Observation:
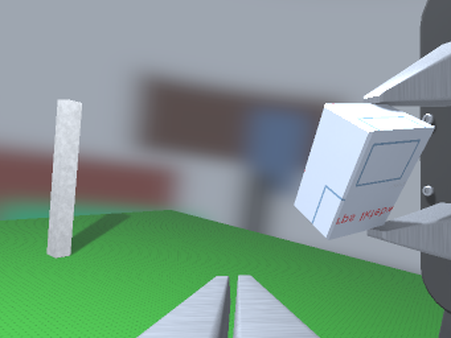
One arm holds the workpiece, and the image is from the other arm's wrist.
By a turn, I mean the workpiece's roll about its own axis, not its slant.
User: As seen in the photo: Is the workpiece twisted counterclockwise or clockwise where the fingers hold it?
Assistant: Clockwise
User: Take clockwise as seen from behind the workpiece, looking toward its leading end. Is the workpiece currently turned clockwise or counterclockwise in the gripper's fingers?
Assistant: Counterclockwise
